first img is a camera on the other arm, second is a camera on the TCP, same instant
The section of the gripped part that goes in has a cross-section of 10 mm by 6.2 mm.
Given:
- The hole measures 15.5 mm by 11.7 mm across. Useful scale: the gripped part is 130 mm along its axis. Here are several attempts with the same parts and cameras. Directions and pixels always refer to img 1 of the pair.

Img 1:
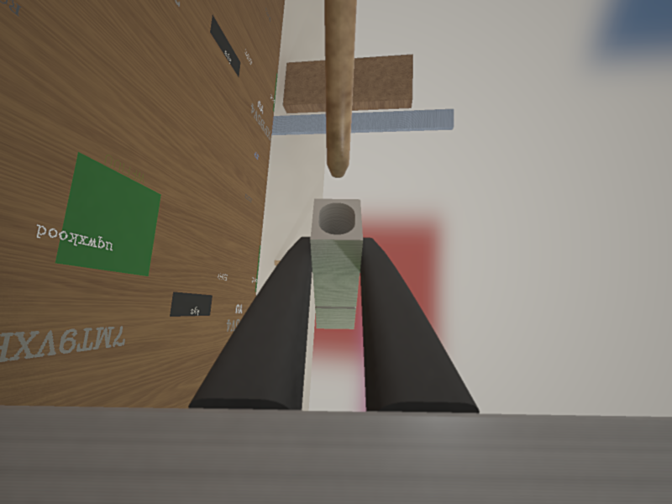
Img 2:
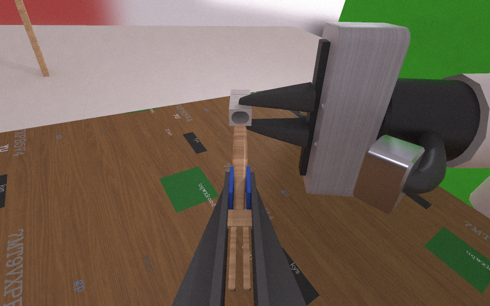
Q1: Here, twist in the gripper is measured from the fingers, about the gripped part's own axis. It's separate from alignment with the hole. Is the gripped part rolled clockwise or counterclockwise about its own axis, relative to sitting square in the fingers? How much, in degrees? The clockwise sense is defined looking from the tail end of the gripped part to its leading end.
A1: 0 deg
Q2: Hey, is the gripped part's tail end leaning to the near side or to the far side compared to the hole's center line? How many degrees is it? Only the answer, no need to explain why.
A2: 0 deg
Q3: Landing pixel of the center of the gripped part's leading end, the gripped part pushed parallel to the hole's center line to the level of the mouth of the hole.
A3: (337, 217)
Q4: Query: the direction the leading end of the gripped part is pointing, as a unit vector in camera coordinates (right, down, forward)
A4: [-0.01, 0.68, 0.73]

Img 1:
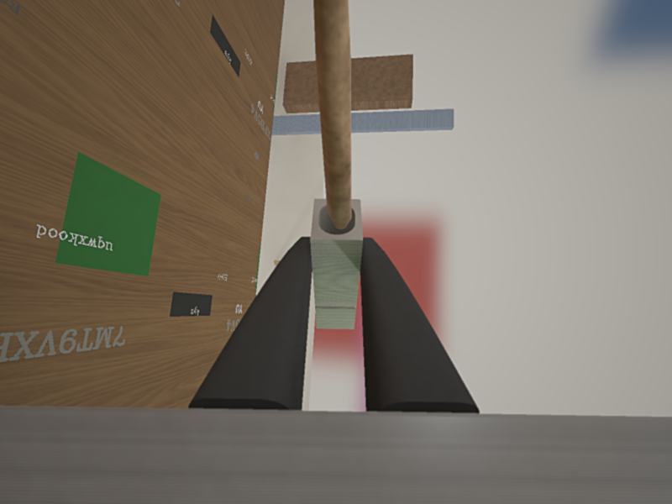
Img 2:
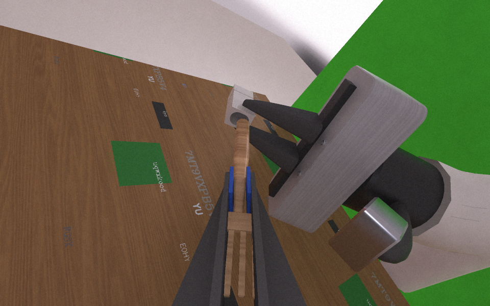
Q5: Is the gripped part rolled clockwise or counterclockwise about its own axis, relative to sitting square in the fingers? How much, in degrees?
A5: clockwise, 5 deg
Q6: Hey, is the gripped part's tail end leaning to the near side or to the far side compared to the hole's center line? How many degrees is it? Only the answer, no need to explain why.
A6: 0 deg
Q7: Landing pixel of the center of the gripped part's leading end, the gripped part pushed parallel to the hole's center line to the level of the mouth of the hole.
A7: (339, 224)
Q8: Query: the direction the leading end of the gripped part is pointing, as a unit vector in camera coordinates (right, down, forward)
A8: [0.04, 0.68, 0.73]

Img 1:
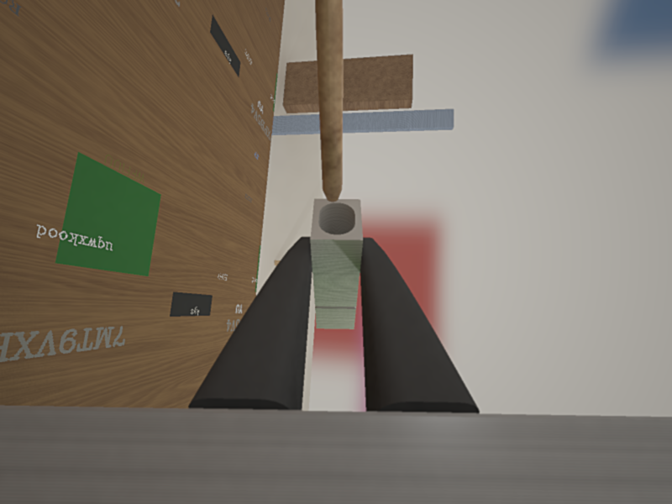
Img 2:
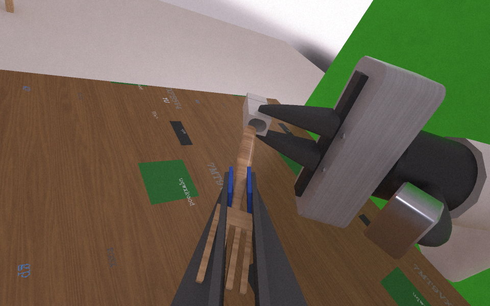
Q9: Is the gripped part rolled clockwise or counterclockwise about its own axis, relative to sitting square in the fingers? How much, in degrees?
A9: clockwise, 17 deg
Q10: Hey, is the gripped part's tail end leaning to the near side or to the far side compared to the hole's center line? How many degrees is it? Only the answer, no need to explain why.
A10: far side, 7 deg
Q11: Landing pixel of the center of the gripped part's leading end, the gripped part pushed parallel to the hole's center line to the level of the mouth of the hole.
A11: (332, 207)
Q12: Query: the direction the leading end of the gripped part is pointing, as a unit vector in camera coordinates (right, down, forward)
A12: [0.01, 0.76, 0.65]
